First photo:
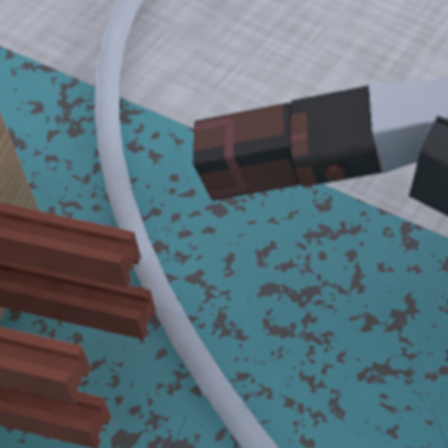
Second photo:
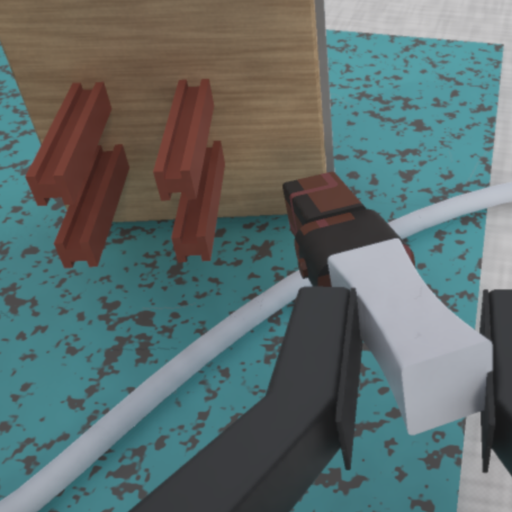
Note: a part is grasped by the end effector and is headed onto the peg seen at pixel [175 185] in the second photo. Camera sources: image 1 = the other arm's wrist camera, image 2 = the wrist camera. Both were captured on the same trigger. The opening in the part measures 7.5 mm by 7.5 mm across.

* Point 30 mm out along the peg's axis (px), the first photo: (295, 296)

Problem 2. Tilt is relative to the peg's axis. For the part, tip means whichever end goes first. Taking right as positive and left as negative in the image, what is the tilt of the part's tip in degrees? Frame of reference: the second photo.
-13°

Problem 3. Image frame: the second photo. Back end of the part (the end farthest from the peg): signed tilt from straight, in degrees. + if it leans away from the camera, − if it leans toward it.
-17°

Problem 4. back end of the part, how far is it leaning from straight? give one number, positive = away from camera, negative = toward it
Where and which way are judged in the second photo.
-17°
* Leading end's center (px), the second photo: (312, 201)
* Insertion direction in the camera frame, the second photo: [-0.10, -0.69, 0.72]
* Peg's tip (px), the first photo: (131, 260)
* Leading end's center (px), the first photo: (202, 161)
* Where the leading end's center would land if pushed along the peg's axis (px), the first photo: (184, 157)
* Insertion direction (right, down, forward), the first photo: [-0.97, -0.23, 0.11]

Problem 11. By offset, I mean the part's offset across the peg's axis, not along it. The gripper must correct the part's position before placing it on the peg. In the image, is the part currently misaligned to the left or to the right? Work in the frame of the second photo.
To the right

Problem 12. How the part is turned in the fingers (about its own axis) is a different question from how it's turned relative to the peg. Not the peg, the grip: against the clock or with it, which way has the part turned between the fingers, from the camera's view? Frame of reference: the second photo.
against

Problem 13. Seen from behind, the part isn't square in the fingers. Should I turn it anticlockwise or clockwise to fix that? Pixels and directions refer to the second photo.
clockwise

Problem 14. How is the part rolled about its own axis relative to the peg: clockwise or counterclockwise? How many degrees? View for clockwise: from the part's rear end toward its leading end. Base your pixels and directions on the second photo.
Counterclockwise, 3 degrees

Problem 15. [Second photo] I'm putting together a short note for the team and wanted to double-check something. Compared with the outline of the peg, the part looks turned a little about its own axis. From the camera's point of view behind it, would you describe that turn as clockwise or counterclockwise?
Counterclockwise
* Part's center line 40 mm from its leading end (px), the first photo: (409, 122)
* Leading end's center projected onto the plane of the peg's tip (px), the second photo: (312, 191)
